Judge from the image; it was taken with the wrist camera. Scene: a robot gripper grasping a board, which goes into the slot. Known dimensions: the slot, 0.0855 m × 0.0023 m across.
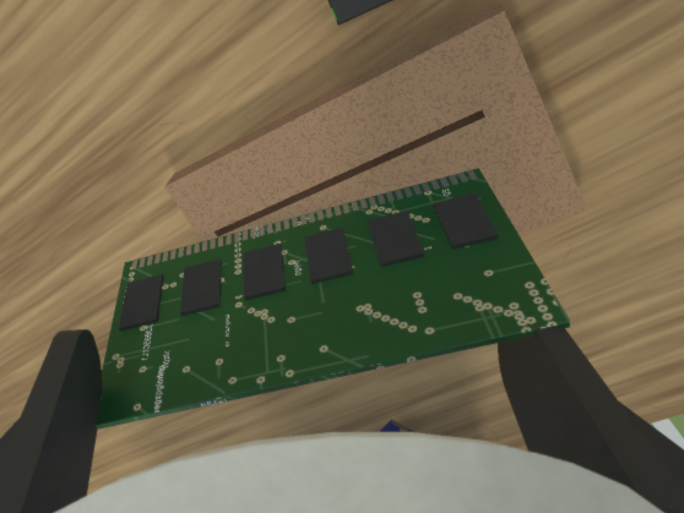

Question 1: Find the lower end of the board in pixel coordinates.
(293, 219)

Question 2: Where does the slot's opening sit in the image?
(335, 180)

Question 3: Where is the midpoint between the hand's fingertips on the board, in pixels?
(295, 334)

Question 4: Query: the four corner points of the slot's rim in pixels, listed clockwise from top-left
(217, 229), (476, 112), (480, 119), (221, 235)

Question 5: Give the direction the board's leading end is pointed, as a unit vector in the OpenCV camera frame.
[-0.01, -0.62, 0.79]

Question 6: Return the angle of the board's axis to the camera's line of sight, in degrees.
35

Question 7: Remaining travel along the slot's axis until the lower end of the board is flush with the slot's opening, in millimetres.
39 mm

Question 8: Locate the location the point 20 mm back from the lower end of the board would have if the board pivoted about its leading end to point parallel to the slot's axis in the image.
(277, 265)

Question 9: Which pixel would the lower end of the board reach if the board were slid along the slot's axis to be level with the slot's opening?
(315, 154)

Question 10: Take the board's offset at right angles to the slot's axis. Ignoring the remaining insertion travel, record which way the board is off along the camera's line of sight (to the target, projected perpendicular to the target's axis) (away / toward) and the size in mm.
Toward, 6 mm

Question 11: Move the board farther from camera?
Yes

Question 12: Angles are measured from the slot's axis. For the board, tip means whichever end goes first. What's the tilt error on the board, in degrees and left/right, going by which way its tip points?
15° left

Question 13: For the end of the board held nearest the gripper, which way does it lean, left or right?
right

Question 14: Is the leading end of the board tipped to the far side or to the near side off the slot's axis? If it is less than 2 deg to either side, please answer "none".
Near side

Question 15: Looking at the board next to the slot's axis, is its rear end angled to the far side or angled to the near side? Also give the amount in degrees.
3 deg to the far side

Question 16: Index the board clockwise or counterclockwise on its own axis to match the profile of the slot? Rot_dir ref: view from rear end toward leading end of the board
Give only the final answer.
Counterclockwise

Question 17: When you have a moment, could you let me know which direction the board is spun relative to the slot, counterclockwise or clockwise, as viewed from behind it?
Clockwise

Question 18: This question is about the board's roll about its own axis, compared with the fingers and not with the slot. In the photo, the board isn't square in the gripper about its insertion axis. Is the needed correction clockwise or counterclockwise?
Clockwise

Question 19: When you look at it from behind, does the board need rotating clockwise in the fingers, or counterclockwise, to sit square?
clockwise

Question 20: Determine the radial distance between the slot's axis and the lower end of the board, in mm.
10
